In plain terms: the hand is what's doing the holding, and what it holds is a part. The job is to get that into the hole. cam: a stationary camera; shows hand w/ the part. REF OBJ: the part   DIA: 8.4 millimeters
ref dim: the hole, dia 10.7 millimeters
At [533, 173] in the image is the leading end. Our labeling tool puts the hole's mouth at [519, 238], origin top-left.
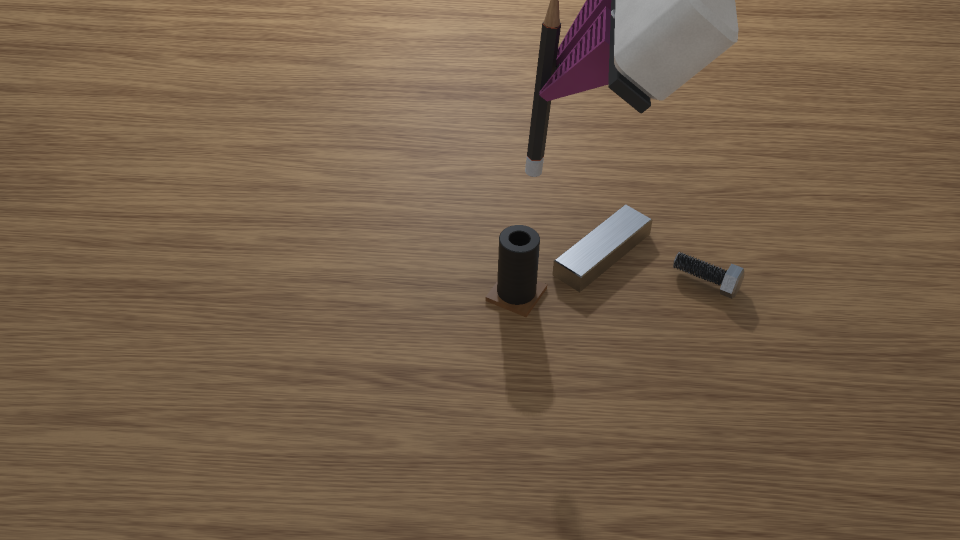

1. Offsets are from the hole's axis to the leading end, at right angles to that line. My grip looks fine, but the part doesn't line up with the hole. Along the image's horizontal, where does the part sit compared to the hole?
To the right of it.
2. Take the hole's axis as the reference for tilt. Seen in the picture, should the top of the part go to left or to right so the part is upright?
left
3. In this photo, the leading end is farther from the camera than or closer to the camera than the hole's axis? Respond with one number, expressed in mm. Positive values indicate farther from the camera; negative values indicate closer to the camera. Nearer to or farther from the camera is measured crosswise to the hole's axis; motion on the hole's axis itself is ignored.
10.6
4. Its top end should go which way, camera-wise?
Toward the camera.
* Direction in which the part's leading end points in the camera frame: [-0.06, 0.73, 0.68]
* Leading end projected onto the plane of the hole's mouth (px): [529, 224]
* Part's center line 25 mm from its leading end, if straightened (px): [535, 132]
